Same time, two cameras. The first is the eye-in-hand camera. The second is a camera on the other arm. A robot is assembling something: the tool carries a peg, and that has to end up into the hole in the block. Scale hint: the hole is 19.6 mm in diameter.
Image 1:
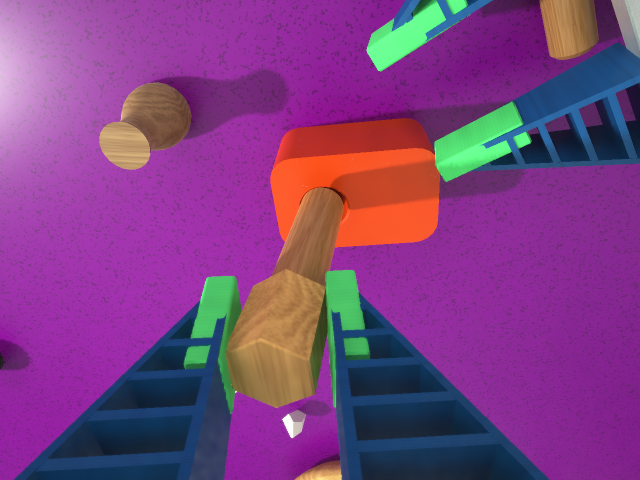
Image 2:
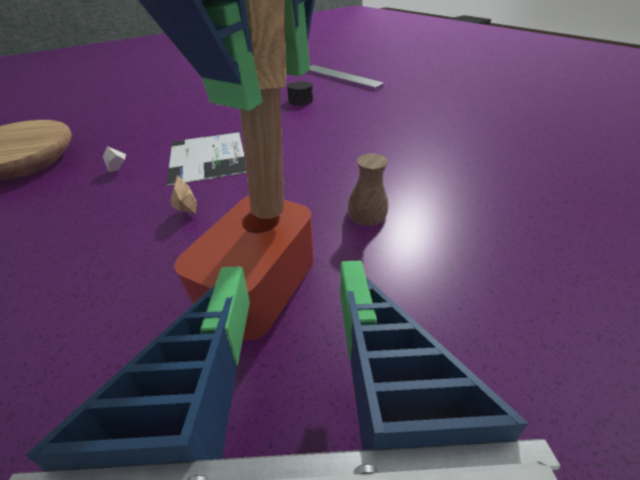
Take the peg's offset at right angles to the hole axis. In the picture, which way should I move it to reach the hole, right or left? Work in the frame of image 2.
left
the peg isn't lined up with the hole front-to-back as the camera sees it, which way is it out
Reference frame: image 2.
forward, toward the camera
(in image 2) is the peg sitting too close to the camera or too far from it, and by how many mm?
too close to the camera, 4 mm
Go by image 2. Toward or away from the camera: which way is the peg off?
Toward the camera
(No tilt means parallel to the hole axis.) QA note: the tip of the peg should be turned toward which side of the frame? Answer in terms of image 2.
Right
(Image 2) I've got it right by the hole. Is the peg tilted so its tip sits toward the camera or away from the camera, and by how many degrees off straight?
Tip toward the camera, 4°
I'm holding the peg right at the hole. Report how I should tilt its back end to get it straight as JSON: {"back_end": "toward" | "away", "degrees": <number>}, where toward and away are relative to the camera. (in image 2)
{"back_end": "toward", "degrees": 4}
